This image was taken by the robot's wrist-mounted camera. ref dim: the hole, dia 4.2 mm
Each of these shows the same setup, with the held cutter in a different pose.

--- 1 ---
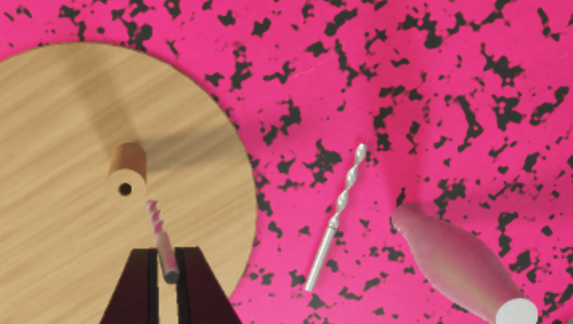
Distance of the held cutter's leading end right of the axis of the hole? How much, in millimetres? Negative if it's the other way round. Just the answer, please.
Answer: 9
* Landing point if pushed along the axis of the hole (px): (152,193)

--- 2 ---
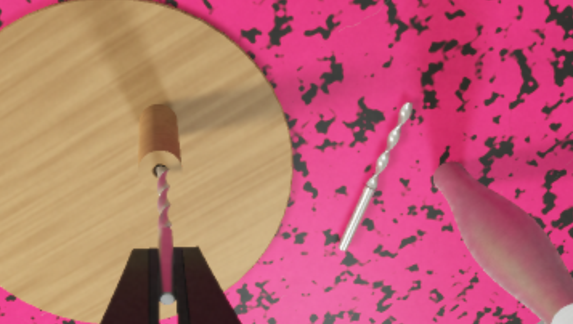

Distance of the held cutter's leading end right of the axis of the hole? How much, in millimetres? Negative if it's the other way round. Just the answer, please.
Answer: 1
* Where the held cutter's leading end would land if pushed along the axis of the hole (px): (163,168)

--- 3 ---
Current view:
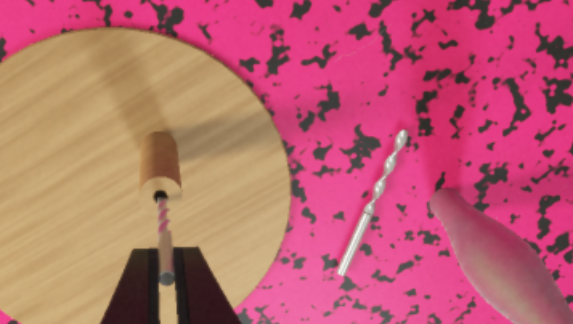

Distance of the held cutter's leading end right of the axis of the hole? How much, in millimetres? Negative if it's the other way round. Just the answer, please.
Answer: 1
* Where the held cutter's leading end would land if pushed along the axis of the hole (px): (163,199)

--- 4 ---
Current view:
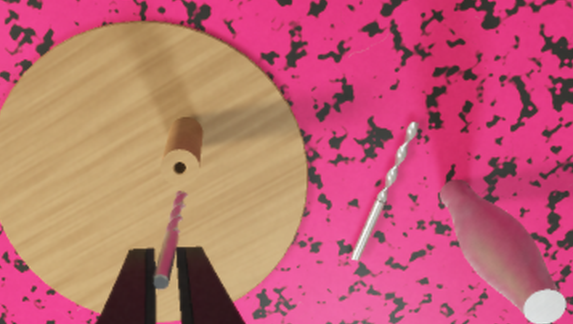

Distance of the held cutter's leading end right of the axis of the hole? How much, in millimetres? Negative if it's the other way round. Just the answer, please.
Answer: 2
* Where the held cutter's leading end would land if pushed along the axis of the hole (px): (186,163)
